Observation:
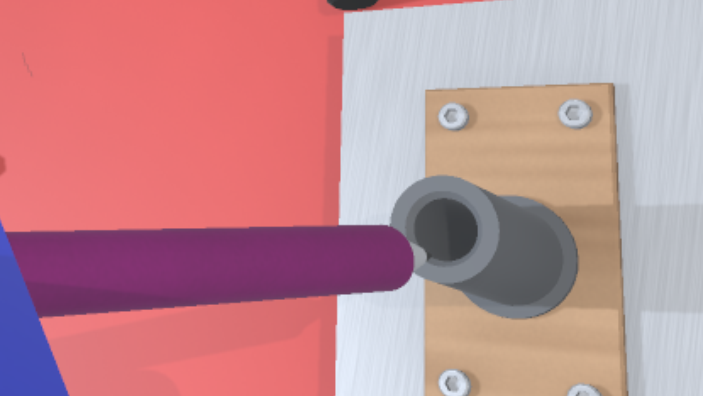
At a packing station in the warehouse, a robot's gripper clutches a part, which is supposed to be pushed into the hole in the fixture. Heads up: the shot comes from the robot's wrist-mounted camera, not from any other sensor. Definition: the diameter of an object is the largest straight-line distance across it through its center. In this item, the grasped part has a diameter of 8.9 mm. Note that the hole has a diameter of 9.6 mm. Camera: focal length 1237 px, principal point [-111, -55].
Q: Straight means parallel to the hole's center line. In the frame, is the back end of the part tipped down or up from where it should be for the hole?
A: down
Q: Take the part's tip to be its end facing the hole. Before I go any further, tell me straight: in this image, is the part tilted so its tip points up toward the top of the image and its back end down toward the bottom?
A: Yes
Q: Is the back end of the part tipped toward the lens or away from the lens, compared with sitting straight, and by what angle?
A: Away from the lens, 4.9°
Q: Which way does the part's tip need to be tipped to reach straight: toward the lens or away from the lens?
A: Away from the lens, by 4.9°.
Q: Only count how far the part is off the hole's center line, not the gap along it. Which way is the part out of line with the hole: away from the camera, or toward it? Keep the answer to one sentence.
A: It is out of line toward the camera.
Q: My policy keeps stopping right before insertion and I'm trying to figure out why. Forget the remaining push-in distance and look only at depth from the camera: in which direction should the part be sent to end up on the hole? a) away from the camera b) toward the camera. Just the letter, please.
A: a
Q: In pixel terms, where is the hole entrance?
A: [442, 228]
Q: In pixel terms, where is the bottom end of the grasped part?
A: [428, 255]
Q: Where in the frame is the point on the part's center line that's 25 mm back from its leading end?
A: [326, 260]
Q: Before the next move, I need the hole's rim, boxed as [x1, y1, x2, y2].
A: [411, 197, 475, 260]
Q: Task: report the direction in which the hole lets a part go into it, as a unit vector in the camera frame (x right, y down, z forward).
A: [0.69, 0.31, 0.66]
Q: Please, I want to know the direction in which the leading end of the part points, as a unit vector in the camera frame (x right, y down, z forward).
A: [0.80, 0.12, 0.59]
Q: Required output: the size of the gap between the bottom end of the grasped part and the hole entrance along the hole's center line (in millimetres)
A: 14 mm
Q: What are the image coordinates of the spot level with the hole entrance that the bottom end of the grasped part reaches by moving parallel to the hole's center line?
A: [465, 268]
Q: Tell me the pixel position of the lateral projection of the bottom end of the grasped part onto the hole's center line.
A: [405, 213]
